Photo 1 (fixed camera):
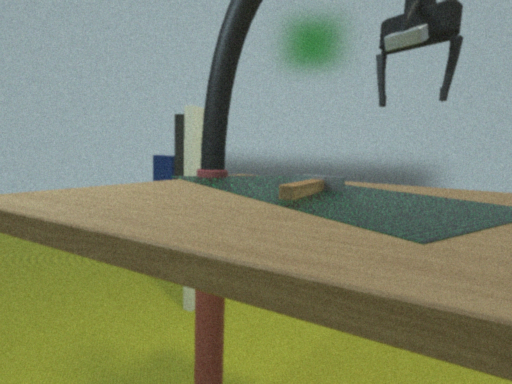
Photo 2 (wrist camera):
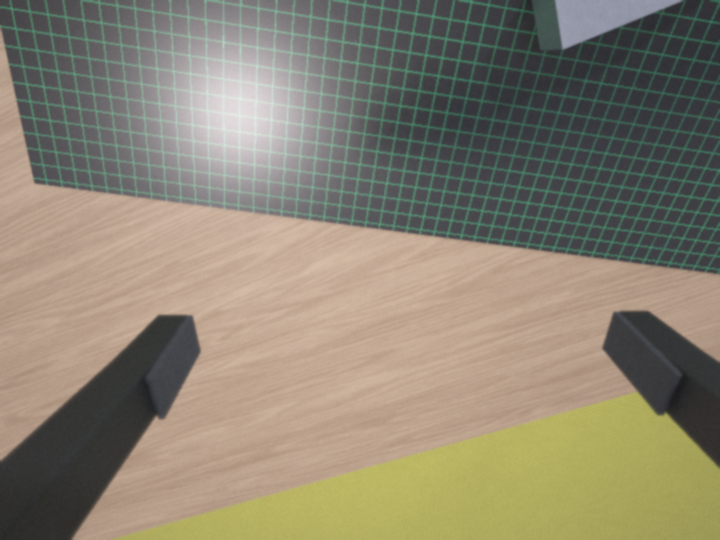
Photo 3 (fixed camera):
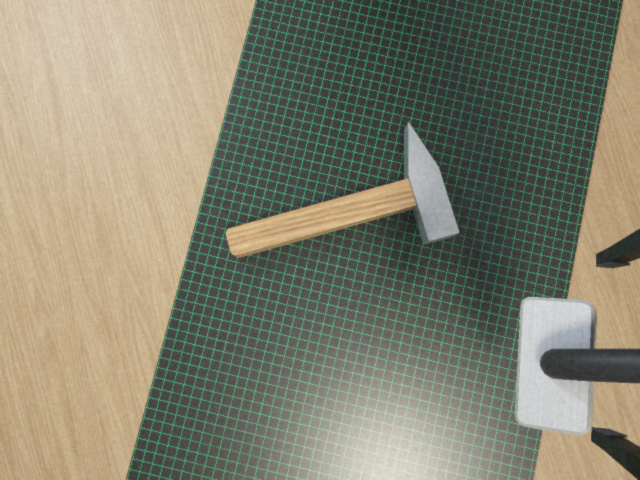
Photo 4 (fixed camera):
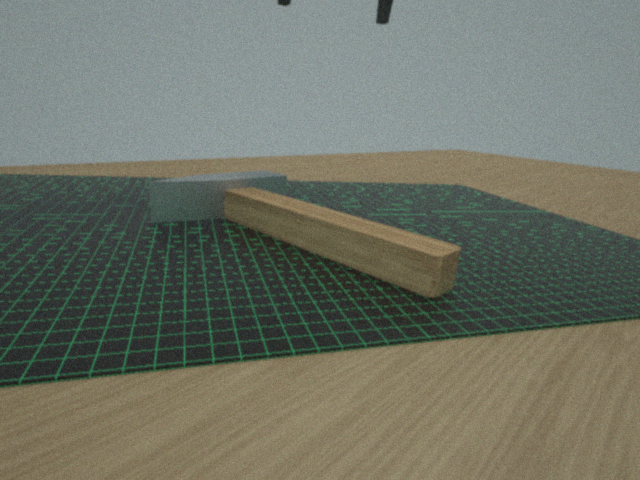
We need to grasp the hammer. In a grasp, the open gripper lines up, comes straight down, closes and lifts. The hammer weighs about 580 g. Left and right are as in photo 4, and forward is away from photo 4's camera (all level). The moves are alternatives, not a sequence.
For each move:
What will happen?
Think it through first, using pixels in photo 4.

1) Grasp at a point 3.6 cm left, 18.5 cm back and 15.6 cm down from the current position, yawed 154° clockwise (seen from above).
Open fingertips: [211, 221] and [319, 201]
Their height above the table: 1.5 cm
Way in: clear.
The fingers overlap it by 0.6 cm from their tips.
Width at the pads: 2.6 cm
Once gripped, the pads press on it about 10° from head-on.
Weight: about 580 g
Center of mass: [239, 196], 5.1 cm horizontally from the middle of where it's gripped
That's more twist than the pads can resist.
Answer: It swings in the fingers, since they grip too far from its center of mass.

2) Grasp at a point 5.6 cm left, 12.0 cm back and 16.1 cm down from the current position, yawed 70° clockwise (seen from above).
Open fingertips: [221, 185] and [297, 208]
Their height above the table: 1.0 cm
Way in: clear.
The fingers overlap it by 1.8 cm from their tips.
Width at the pads: 2.7 cm
Once gripped, the pads press on it head-on.
Weight: about 580 g
Center of mass: [239, 196], 2.5 cm horizontally from the middle of where it's gripped
The pads can hold that.
Answer: It's held firmly, and lifts cleanly.
